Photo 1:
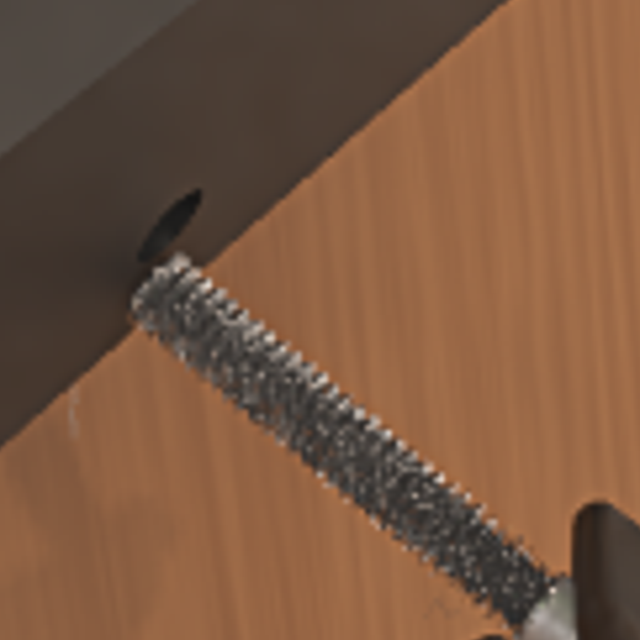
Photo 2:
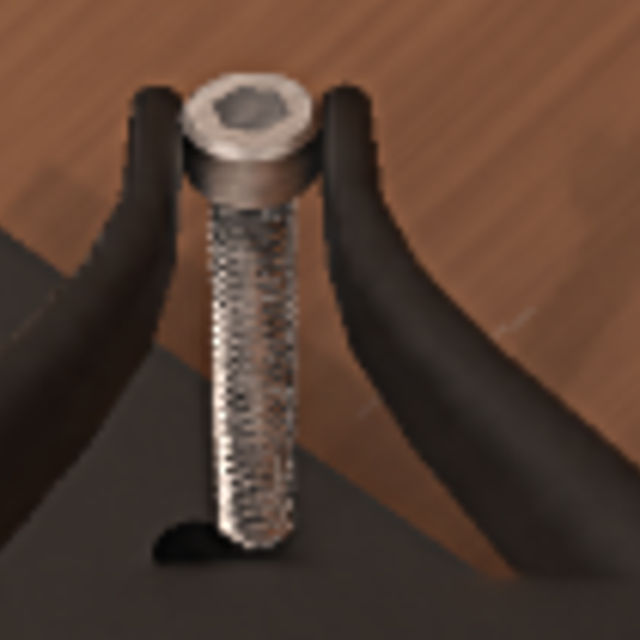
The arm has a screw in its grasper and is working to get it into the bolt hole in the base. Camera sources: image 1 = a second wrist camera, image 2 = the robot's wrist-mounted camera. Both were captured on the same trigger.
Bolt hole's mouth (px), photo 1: (170, 226)
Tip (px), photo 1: (153, 285)
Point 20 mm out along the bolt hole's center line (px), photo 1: (393, 416)
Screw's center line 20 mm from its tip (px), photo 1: (374, 470)
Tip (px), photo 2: (257, 520)
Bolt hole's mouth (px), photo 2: (194, 552)
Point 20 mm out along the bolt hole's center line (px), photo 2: (189, 365)
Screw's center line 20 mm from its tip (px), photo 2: (254, 327)
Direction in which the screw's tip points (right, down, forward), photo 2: [0.05, 0.88, 0.48]
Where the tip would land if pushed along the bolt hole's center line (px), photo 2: (257, 528)
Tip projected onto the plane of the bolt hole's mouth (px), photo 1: (144, 277)
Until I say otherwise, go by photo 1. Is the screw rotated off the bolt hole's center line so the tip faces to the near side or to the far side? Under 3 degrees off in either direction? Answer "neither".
neither
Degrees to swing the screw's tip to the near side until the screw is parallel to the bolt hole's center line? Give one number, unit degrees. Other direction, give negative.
-1
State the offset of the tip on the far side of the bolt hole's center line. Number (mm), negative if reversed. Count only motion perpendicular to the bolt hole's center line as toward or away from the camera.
+4
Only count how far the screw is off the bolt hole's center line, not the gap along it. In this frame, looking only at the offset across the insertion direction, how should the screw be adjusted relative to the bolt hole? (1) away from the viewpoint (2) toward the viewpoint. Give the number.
2
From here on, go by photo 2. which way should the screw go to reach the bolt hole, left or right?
left
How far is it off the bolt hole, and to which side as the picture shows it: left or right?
5 mm to the right
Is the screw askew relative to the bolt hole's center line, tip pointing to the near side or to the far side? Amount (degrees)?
1 degree to the near side
